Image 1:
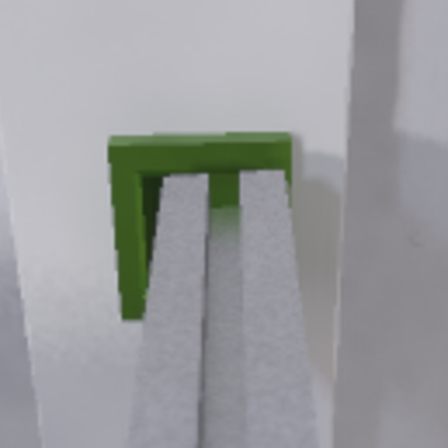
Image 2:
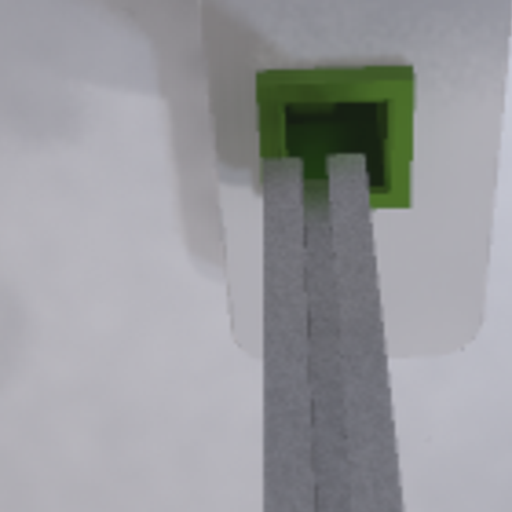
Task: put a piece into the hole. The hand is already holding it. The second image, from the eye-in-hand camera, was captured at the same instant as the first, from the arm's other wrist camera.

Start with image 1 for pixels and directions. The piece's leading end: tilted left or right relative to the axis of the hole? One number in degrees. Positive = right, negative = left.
0
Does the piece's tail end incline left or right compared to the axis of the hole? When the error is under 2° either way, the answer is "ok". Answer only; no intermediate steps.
ok
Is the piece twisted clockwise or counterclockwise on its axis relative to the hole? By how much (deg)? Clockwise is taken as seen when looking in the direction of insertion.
Counterclockwise, 2°
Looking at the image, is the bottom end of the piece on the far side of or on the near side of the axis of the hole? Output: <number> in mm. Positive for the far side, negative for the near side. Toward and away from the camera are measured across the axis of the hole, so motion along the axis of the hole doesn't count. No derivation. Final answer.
-3.2
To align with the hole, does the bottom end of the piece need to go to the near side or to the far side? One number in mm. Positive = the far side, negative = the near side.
3.2
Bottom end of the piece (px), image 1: x=226, y=233
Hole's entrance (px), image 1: x=202, y=235
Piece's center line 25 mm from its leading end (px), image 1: x=226, y=313
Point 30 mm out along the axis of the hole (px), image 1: x=197, y=328
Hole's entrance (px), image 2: x=336, y=149
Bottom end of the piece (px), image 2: x=316, y=196
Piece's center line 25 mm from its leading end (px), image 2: x=322, y=305
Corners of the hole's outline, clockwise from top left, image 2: x=283, y=108, x=387, y=104, x=386, y=188, x=288, y=192
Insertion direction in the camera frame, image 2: [-0.04, -0.67, 0.74]
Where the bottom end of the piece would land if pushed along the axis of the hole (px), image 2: x=315, y=166
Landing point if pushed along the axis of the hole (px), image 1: x=226, y=212
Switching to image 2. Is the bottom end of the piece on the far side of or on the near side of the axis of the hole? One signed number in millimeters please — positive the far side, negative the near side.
2.9
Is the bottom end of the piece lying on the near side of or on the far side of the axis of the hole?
Far side
